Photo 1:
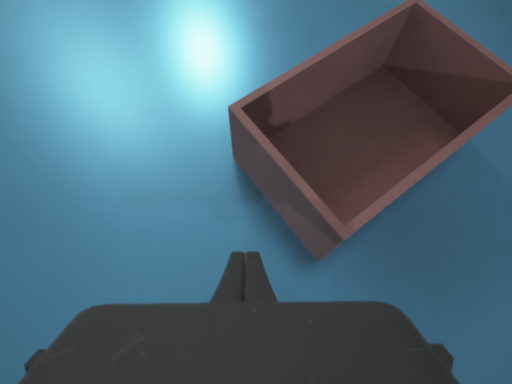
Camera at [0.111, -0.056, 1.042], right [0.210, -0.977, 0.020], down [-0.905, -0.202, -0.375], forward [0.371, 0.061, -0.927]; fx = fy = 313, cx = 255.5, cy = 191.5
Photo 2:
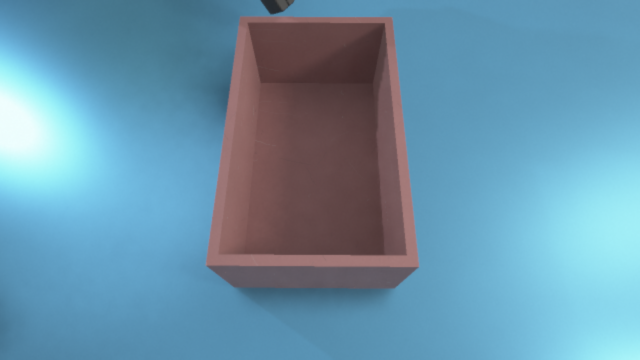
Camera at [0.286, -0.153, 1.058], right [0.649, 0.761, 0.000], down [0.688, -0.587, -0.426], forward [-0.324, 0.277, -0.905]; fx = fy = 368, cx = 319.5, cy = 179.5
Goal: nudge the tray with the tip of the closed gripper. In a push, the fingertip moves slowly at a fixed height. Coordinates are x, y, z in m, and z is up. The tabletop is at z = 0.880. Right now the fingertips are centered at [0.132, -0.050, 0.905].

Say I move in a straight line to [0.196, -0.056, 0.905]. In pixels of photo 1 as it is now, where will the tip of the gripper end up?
[286, 141]

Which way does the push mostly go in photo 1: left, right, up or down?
up

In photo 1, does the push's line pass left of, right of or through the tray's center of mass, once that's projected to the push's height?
Left of it

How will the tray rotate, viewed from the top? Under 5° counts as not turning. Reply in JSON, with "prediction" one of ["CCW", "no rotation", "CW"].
{"prediction": "CW"}

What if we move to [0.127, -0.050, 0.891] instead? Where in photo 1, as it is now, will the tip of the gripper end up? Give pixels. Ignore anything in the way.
[243, 279]

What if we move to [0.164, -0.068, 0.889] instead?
[294, 215]

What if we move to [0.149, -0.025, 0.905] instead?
[200, 216]
